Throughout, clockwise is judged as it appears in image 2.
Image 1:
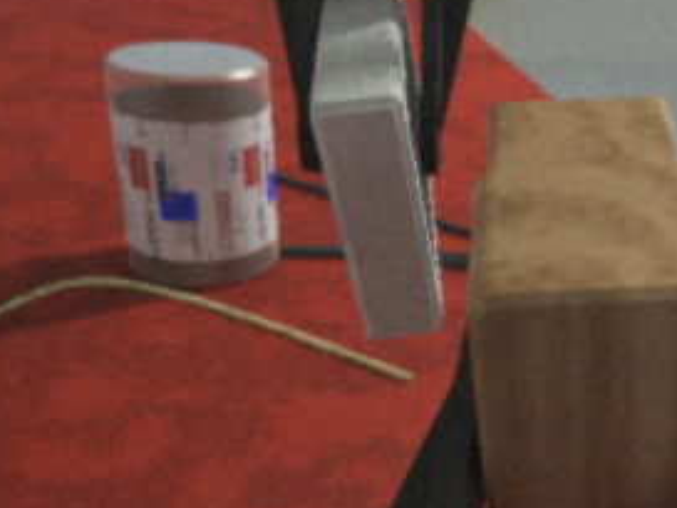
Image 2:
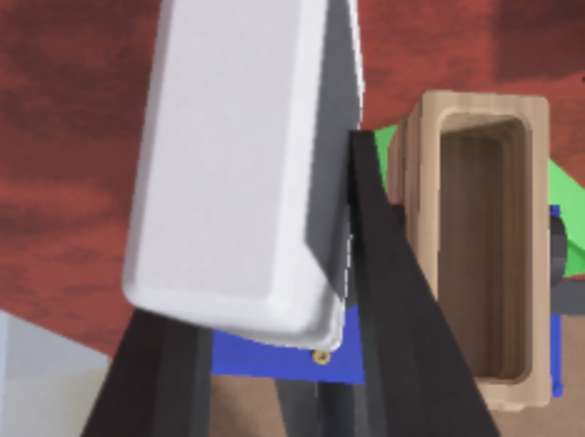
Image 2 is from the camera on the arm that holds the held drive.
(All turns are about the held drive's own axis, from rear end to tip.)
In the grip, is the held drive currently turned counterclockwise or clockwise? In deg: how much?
7° clockwise
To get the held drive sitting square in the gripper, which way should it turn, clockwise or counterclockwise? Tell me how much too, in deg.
7° counterclockwise
